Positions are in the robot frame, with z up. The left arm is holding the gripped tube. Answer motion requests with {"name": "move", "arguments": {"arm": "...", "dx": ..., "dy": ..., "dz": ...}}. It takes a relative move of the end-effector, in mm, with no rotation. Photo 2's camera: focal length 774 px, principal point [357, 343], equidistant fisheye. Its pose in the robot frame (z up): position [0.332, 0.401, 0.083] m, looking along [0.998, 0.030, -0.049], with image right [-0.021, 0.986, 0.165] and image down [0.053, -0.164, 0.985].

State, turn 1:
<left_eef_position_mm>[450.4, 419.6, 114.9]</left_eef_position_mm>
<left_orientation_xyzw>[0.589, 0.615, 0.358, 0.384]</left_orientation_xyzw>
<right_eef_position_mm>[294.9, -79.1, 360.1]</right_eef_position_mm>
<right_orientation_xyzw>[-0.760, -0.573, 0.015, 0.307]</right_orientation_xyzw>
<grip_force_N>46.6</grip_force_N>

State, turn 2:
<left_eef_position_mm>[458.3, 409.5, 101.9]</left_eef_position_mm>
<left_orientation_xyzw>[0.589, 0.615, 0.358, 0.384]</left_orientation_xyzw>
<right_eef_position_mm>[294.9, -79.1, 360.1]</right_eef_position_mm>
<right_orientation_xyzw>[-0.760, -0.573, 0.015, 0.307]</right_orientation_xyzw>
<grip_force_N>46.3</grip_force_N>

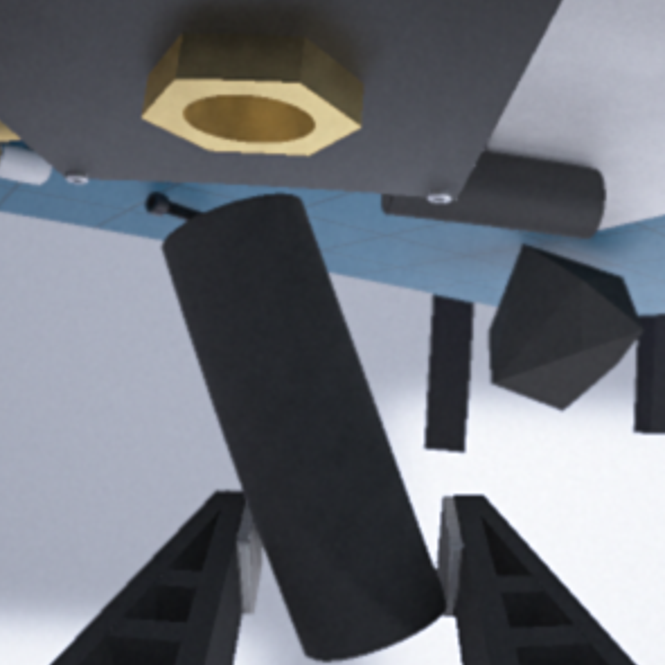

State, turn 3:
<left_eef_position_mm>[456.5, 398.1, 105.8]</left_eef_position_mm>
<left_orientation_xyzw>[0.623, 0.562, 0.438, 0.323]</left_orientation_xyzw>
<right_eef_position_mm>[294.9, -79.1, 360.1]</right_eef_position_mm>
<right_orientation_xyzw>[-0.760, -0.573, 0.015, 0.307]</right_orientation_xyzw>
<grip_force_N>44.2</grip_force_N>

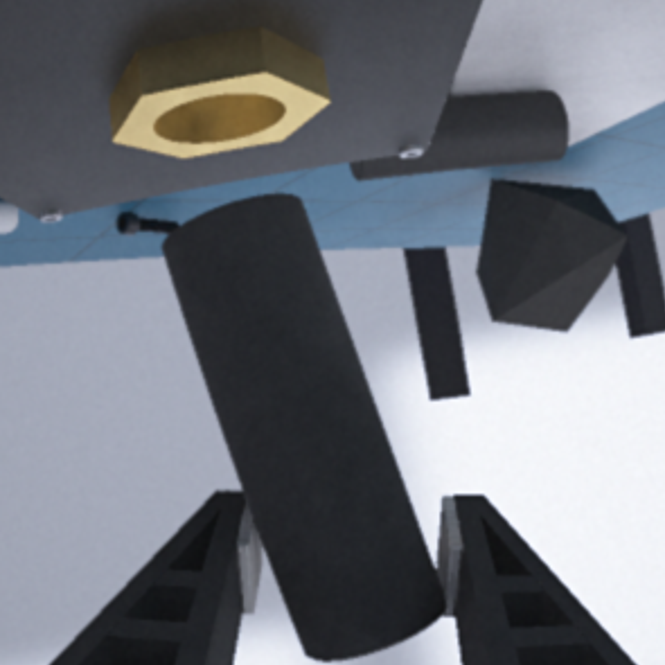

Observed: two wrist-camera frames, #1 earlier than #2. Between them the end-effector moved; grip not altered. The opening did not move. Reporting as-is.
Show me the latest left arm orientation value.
[0.623, 0.562, 0.438, 0.323]
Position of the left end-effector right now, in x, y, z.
[456.5, 398.1, 105.8]
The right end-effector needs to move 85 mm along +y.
{"name": "move", "arguments": {"arm": "right", "dx": 0.0, "dy": 85.0, "dz": 0.0}}
